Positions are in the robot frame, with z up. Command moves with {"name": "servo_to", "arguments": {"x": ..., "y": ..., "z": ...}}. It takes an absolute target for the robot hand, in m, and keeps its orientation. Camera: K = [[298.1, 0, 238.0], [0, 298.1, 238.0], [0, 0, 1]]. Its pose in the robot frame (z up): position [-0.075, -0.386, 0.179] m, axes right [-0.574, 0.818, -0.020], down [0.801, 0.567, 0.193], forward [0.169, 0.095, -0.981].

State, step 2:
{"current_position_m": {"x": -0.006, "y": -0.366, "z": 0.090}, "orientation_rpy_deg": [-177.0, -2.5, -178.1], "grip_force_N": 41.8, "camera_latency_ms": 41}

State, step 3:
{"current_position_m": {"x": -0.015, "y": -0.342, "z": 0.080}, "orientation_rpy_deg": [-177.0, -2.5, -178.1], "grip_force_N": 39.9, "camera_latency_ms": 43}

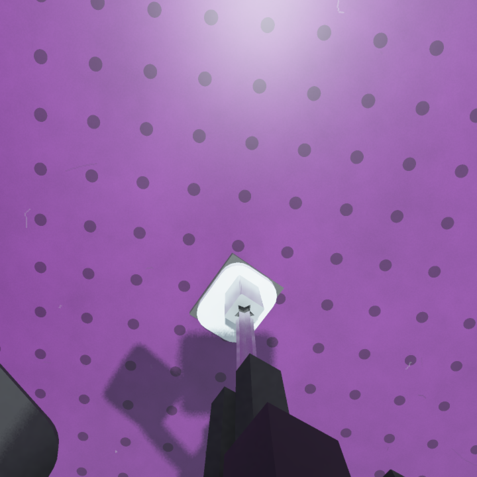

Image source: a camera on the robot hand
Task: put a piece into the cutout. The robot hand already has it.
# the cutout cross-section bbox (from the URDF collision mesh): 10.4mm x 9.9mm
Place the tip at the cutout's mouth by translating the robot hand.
{"name": "servo_to", "arguments": {"x": -0.015, "y": -0.342, "z": 0.075}}
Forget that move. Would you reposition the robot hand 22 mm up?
{"name": "servo_to", "arguments": {"x": -0.015, "y": -0.342, "z": 0.102}}
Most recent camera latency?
43 ms
